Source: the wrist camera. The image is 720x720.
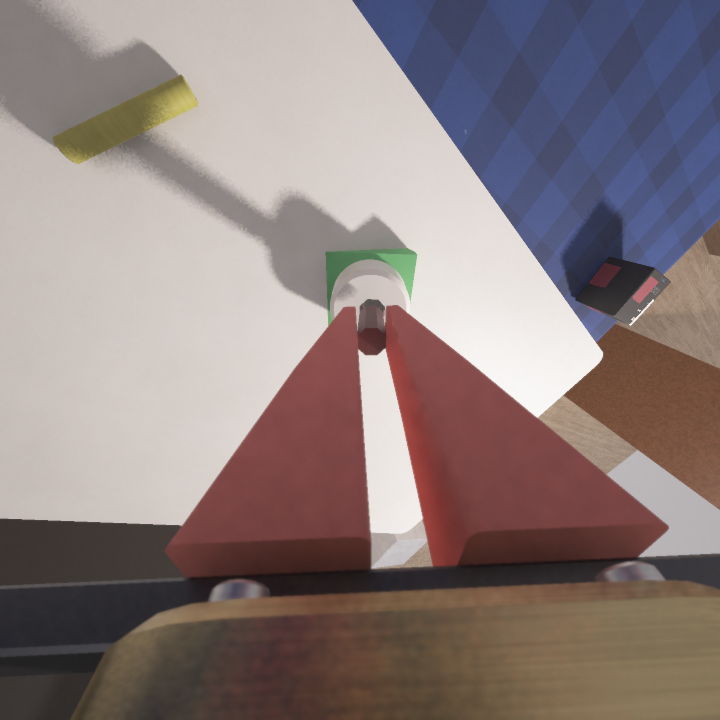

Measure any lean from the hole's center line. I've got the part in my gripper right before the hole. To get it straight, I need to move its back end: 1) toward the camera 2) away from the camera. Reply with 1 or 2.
2
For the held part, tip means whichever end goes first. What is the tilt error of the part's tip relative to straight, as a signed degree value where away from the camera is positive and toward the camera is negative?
+9°
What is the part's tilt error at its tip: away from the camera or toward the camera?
The tip is off by 9° away from the camera.
